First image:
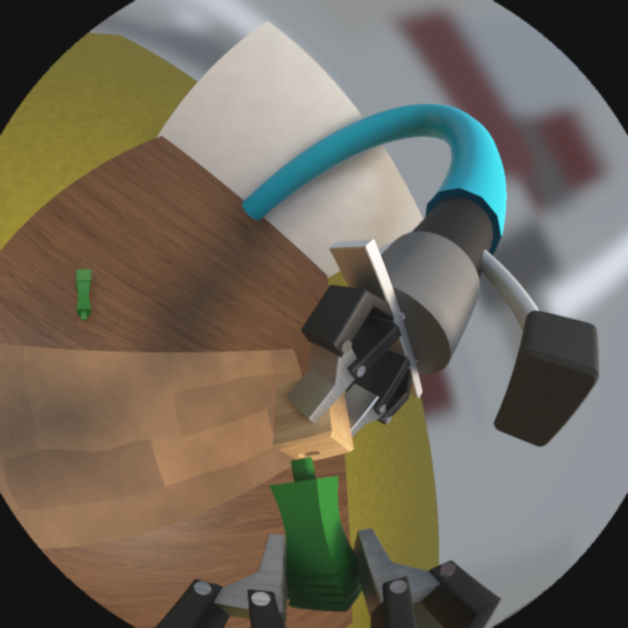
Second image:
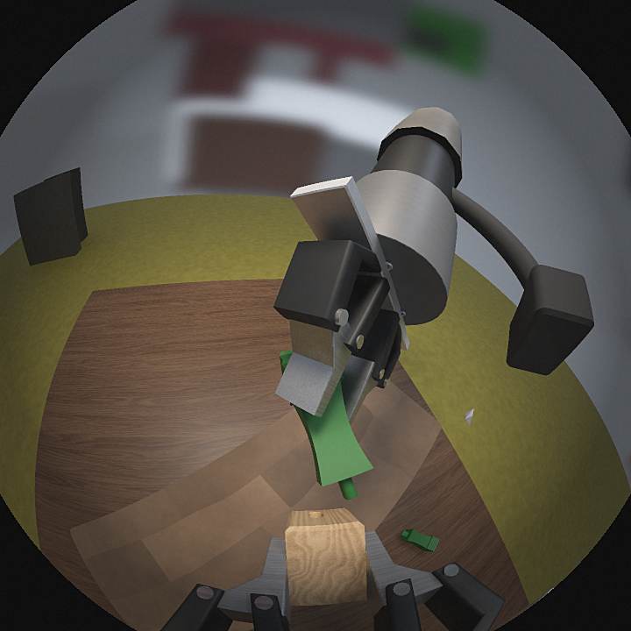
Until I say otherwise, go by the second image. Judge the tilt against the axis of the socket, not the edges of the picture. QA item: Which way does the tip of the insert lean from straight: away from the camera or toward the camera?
The tip leans 2° away from the camera.
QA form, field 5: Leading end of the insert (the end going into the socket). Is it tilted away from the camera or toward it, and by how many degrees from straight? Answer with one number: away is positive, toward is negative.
2°
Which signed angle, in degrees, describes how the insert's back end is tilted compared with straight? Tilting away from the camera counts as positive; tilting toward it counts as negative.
-2°
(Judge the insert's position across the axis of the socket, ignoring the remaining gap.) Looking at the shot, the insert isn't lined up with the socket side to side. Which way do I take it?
Left
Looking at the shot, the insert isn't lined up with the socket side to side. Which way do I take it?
Left
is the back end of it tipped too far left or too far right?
left
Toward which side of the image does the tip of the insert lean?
Right
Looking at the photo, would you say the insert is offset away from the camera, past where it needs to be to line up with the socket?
No
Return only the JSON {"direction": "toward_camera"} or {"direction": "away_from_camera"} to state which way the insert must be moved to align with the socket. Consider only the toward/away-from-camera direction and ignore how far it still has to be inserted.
{"direction": "away_from_camera"}
